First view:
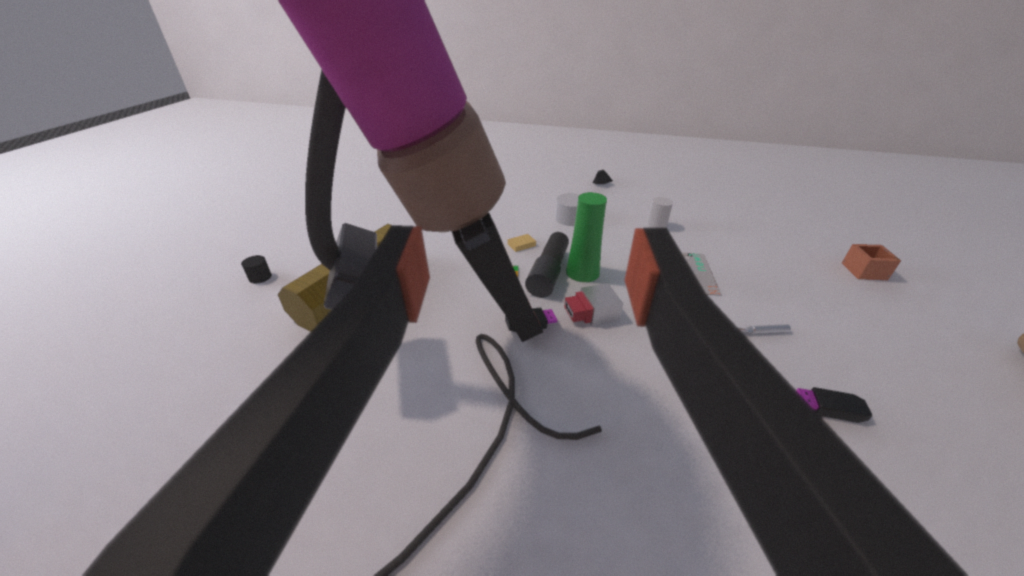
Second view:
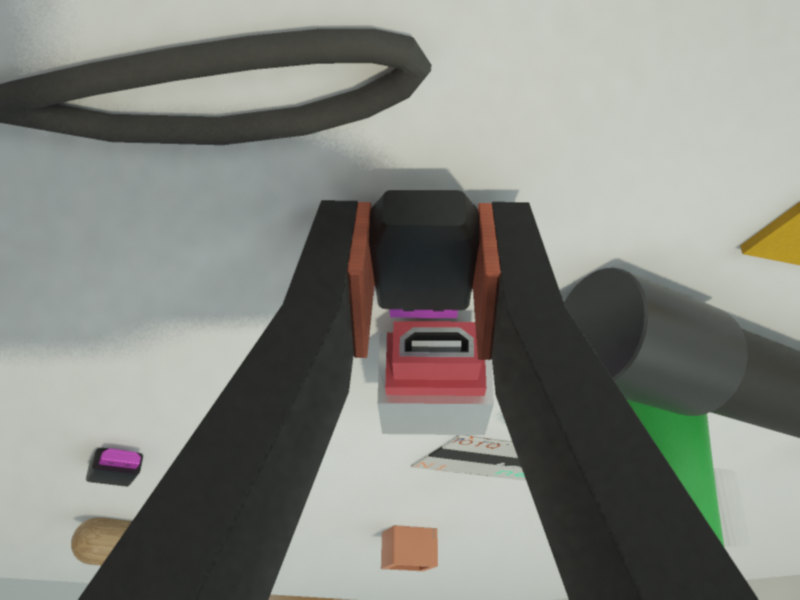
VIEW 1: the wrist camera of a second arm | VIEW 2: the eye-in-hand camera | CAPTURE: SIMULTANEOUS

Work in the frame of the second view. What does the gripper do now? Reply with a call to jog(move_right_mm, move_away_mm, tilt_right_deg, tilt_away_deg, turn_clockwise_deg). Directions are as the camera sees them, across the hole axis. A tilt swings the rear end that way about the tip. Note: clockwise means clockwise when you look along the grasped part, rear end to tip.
jog(3.1, -1.5, 0, 4, -1)
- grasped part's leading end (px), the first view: (554, 316)
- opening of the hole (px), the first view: (568, 309)
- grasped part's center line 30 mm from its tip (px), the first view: (518, 321)
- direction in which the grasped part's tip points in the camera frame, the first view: [0.96, -0.11, 0.26]
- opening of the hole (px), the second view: (436, 342)
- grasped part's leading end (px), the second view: (423, 308)
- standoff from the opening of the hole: 13 mm
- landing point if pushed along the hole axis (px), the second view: (423, 335)
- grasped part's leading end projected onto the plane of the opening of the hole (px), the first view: (570, 313)
